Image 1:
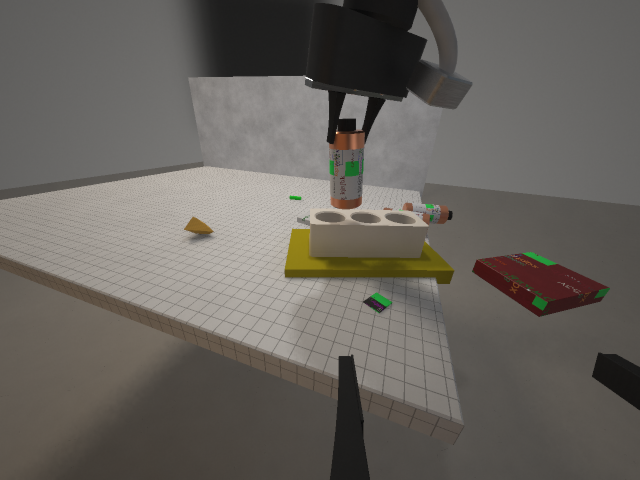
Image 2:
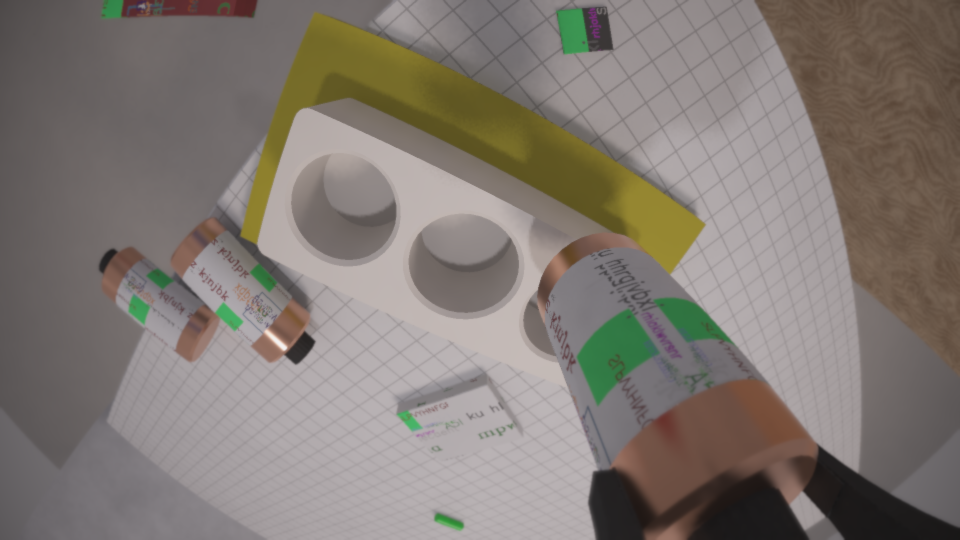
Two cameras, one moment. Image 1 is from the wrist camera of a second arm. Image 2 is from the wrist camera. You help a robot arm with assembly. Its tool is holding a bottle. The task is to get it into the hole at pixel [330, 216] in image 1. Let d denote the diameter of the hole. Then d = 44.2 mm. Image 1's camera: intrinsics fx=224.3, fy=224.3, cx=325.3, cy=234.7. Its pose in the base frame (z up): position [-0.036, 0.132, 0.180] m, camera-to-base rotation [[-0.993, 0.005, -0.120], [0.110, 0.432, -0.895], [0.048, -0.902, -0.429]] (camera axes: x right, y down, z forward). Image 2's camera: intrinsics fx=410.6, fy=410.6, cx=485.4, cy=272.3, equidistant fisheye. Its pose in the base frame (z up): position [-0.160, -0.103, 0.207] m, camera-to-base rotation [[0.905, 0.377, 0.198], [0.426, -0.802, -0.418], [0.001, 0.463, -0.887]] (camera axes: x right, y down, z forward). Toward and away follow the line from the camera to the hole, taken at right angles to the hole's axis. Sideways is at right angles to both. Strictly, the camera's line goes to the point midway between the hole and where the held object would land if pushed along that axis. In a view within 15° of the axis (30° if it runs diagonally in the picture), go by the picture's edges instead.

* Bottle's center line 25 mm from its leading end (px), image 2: (623, 330)
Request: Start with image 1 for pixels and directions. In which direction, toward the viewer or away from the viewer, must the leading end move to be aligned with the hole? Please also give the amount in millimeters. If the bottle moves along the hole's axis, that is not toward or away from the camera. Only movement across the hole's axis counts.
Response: Away, 25 mm
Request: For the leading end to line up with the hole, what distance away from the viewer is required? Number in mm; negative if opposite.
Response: 25
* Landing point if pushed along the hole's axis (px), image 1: (344, 223)
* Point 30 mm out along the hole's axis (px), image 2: (588, 365)
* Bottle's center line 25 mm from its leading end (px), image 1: (346, 185)
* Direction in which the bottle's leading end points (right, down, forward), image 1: [0.03, 0.88, 0.48]
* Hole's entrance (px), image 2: (574, 320)
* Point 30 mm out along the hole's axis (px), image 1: (331, 196)
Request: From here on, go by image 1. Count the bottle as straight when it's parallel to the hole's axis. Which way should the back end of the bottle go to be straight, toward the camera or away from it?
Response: Away from the camera, by 3.3°.
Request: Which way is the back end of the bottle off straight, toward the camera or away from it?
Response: Toward the camera, by 3.3°.
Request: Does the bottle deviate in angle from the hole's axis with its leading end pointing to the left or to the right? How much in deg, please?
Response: Right, 4.5 degrees
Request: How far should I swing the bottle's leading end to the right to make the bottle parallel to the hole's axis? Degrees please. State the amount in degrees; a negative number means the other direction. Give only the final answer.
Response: -4.5
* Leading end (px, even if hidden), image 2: (595, 287)
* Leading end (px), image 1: (346, 204)
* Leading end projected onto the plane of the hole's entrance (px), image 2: (578, 252)
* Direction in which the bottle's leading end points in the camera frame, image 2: [-0.10, -0.46, 0.88]
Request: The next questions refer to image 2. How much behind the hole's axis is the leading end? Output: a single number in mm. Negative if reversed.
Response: -30
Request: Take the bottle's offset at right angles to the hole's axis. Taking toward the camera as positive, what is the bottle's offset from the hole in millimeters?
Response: 30 mm
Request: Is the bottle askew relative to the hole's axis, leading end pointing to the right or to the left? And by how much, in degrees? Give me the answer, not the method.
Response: Left, 5.1 degrees
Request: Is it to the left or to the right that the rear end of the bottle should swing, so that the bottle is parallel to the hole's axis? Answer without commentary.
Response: Left
